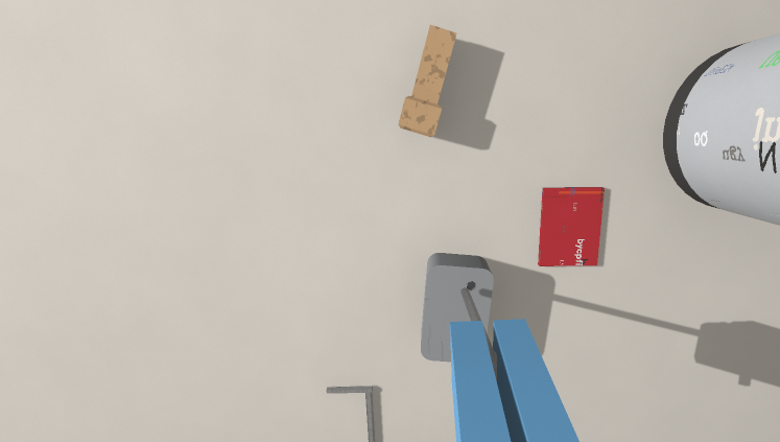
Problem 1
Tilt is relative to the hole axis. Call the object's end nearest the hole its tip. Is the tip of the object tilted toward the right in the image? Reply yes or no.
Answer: no
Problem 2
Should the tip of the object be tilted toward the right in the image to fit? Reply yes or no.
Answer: yes
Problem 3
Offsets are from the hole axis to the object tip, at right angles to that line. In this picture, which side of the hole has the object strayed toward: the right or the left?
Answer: It has strayed toward the left.
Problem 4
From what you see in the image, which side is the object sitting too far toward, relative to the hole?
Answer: The left
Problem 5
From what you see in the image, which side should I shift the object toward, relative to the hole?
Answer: The right
